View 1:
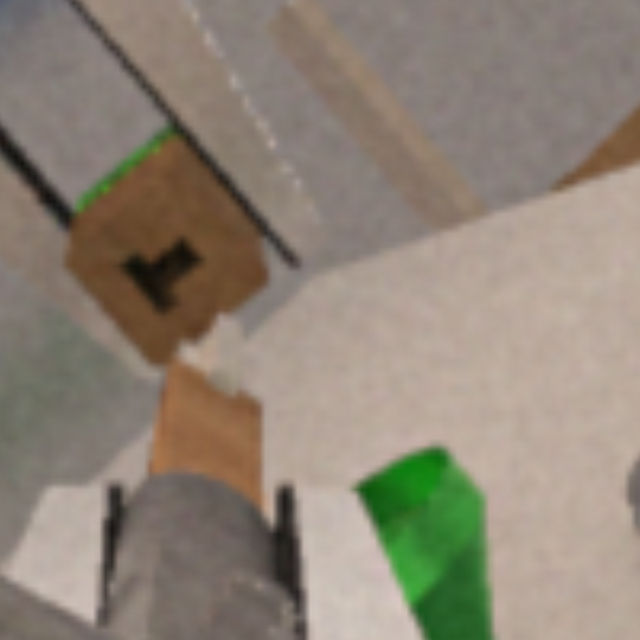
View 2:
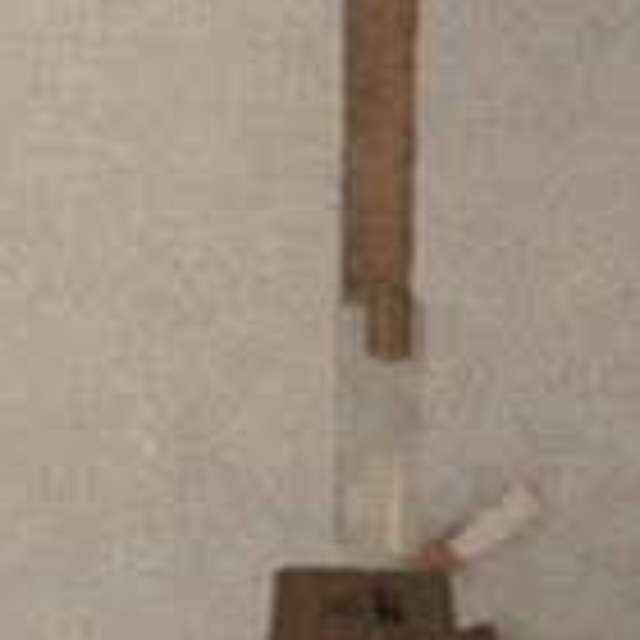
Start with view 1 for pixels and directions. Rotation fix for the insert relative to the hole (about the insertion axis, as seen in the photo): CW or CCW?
CW
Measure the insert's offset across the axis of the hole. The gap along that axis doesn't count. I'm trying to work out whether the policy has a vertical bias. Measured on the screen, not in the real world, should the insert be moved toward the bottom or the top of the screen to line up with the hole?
Top
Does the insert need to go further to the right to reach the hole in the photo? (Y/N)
N
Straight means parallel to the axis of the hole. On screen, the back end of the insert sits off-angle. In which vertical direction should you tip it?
Down
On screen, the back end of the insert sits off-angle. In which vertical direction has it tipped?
Up
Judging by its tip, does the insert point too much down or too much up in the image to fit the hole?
down
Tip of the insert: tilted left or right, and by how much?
Right by 2°
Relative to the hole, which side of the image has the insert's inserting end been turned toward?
Right
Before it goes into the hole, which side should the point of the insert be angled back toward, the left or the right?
It should be angled back toward the left.
